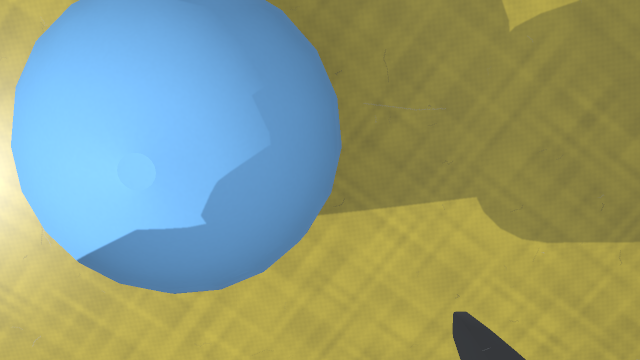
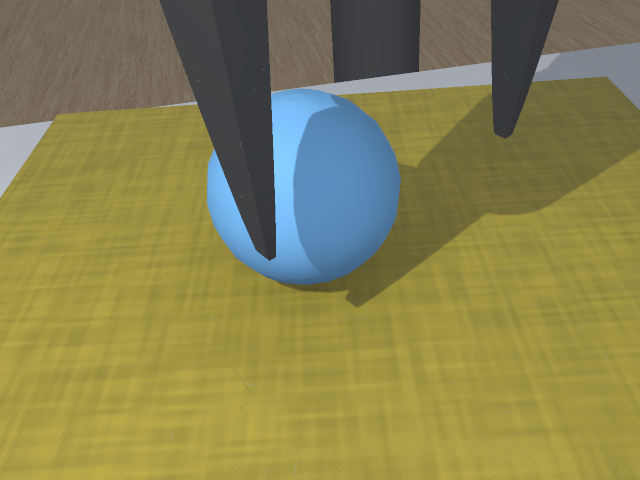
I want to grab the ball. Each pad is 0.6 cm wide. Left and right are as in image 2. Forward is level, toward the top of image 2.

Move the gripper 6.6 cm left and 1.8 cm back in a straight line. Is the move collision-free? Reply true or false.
false
